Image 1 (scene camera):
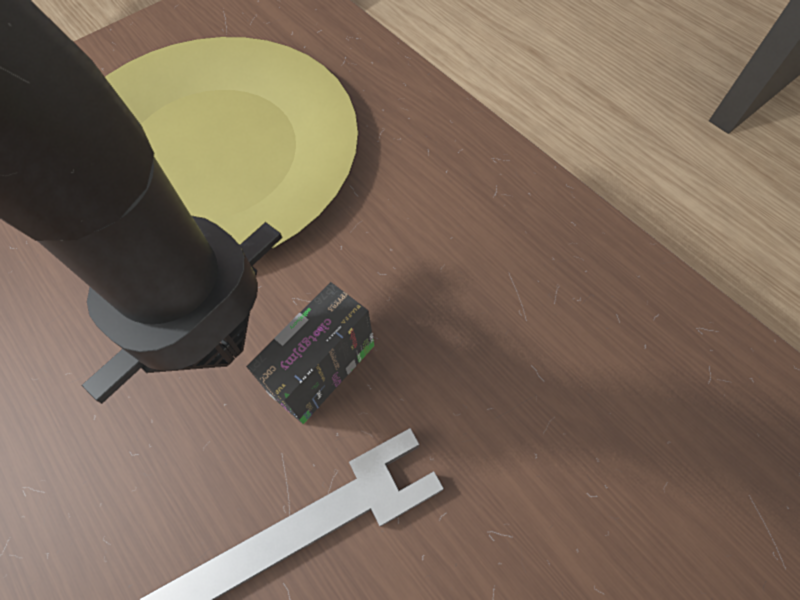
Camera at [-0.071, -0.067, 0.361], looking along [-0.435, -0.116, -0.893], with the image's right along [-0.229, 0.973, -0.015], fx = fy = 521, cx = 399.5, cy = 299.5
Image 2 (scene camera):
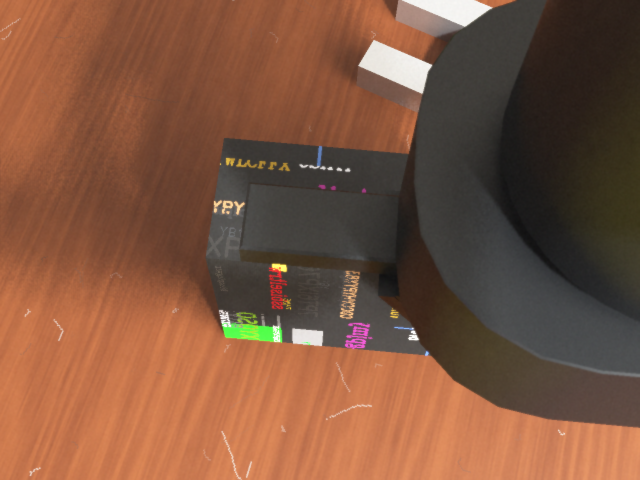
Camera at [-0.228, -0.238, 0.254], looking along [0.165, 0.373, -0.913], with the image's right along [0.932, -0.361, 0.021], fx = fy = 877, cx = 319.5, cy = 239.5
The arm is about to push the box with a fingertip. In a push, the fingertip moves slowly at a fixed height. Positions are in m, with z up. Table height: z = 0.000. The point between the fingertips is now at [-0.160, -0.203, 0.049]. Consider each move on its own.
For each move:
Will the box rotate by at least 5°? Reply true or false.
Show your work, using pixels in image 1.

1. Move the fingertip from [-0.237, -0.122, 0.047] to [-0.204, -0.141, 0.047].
Center of mass: [316, 355]
Path: [384, 279] to [344, 316]
The line of the push goes through the center of mass.
That leaves almost no lever to turn it.
Answer: false

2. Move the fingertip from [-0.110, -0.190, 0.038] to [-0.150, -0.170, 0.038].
Center of mass: [316, 355]
Path: [227, 441] to [278, 387]
Looking along the push, its line passes 0.001 m left of the center of mass.
That leaves almost no lever to turn it.
Answer: false

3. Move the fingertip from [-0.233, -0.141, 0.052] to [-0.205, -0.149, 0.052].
Center of mass: [316, 355]
Path: [354, 275] to [332, 309]
The line of the push goes through the center of mass.
That leaves almost no lever to turn it.
Answer: false

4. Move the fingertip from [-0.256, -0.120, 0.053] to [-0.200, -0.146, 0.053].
Center of mass: [316, 355]
Path: [393, 252] to [334, 316]
The line of the push goes through the center of mass.
That leaves almost no lever to turn it.
Answer: false

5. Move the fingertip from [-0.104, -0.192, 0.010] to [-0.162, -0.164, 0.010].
Center of mass: [316, 355]
Path: [234, 458] to [303, 385]
The line of the push goes through the center of mass.
That leaves almost no lever to turn it.
Answer: false
